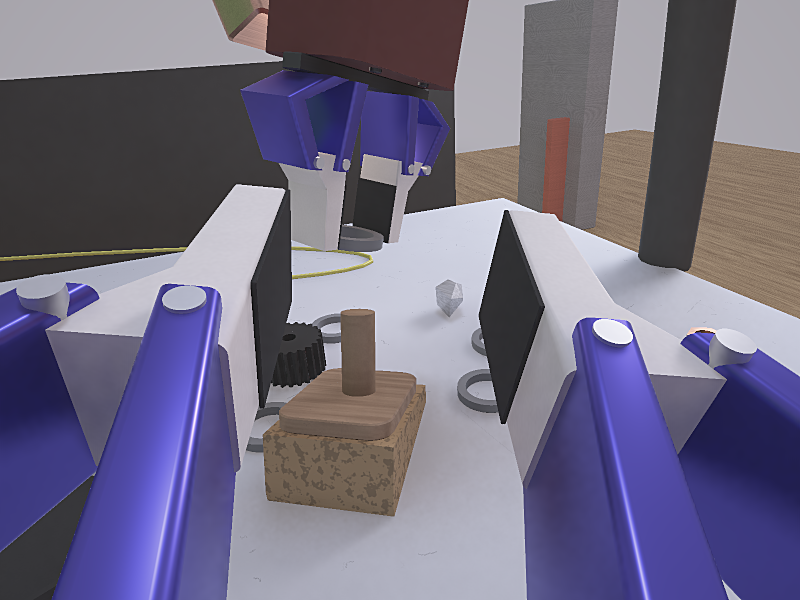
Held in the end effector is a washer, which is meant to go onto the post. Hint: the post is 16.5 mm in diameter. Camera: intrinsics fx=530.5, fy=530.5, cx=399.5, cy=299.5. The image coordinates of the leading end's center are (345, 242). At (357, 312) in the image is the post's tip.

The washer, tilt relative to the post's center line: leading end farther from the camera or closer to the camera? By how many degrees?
farther, 8°
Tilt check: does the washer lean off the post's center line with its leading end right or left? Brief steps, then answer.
Leading end at (345, 242)
10 mm back along its center line: (348, 221)
If it were straight, that would be at (345, 221)
The difference has a component of 3.0 px right
At about 2.13 px/mm, that's 3.0 / 2.13 = 1.4 mm
Its rear end leans asin(1.4 / 10) = 8° that way, so its leading end points left
So: left
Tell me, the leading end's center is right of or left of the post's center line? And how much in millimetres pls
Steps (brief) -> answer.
Leading end at (345, 242), post at (357, 312)
Gap along the axis ≈ 32.9 mm
Pushed straight on, it lands at (346, 310)
Its miss has a component of 10.8 px left
Scale that way ≈ 2.08 px/mm
Offset = 10.8 / 2.08 = 5.2 mm
So: left, 5.2 mm
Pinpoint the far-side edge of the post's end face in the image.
(357, 308)
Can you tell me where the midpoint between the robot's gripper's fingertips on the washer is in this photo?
(345, 240)
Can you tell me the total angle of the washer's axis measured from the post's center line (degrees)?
11°
